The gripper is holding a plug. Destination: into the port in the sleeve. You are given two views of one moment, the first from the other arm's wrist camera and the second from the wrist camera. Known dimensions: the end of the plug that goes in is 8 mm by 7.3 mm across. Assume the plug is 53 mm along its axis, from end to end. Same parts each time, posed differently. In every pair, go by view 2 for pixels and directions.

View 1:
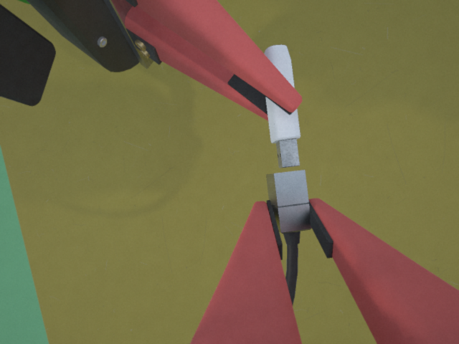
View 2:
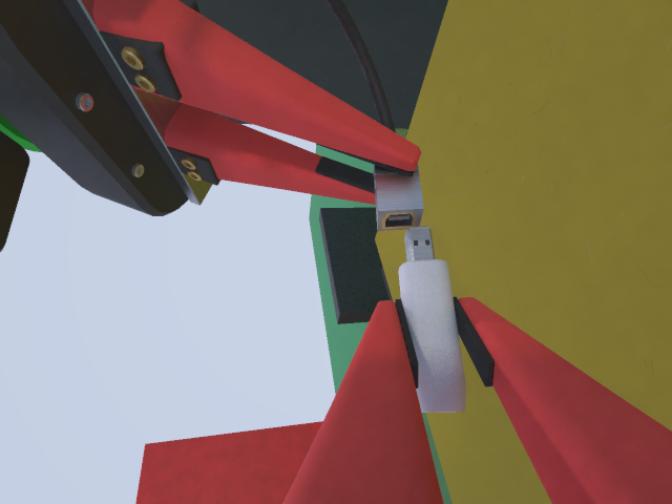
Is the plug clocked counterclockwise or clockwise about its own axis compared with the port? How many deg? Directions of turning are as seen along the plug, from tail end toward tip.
0°
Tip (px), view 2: (418, 231)
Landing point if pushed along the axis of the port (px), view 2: (417, 225)

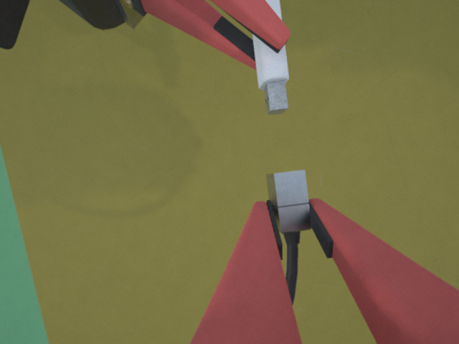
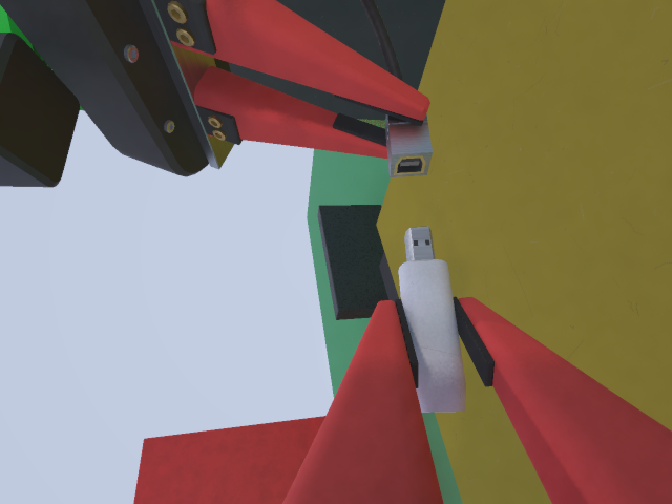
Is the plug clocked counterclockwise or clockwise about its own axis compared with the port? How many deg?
0°
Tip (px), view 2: (418, 231)
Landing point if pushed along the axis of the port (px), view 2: (410, 165)

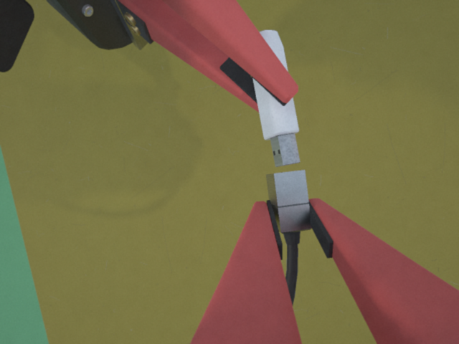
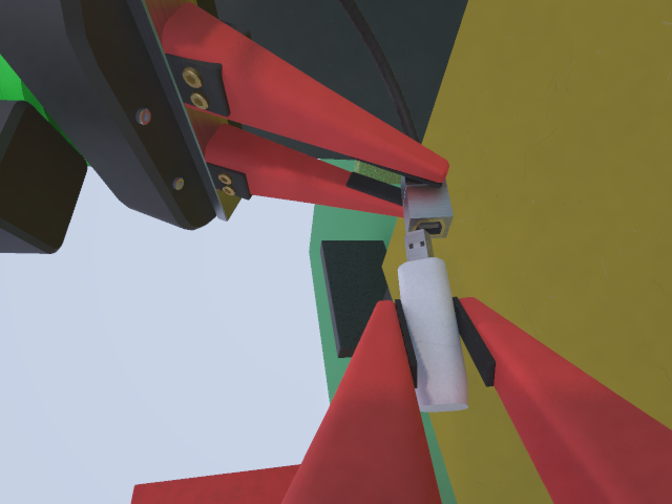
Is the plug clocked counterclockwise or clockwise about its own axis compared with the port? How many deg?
Counterclockwise, 17°
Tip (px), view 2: (416, 236)
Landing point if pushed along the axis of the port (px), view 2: (415, 229)

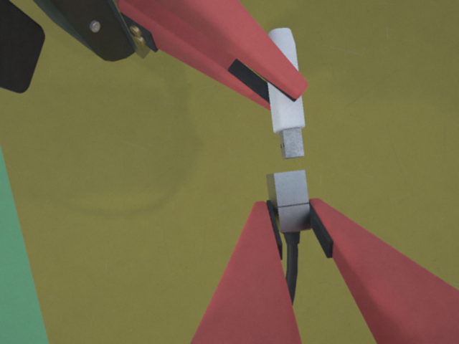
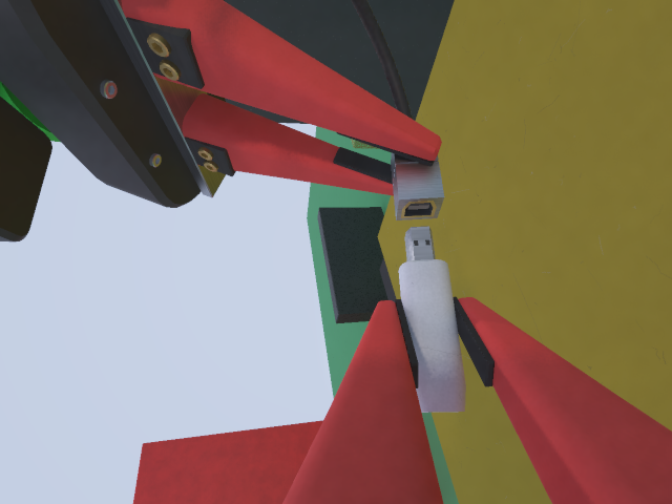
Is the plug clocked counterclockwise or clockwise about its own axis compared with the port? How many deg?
0°
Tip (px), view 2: (418, 231)
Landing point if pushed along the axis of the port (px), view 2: (416, 216)

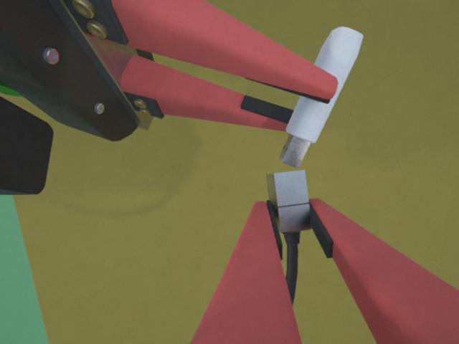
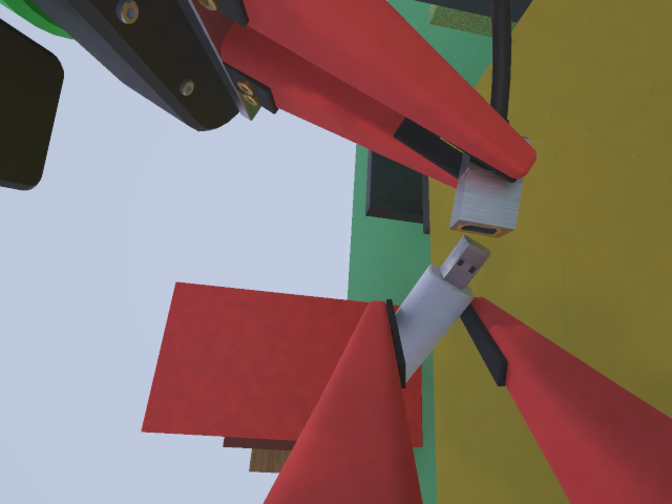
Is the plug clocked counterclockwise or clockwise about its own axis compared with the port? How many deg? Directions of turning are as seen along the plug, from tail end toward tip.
0°
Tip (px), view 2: (478, 245)
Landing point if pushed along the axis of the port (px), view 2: (480, 231)

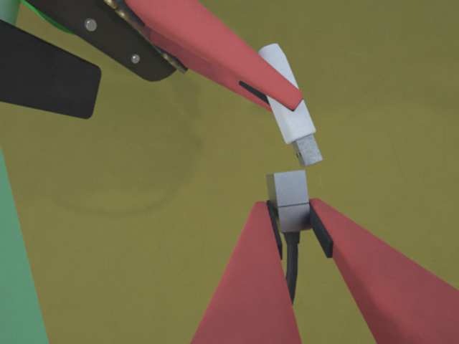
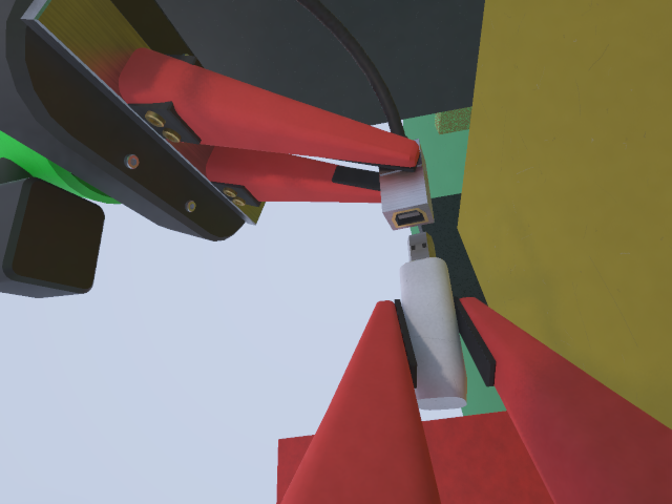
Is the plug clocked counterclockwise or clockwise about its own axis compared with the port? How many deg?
Counterclockwise, 1°
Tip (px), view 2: (419, 239)
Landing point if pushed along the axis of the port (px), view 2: (418, 234)
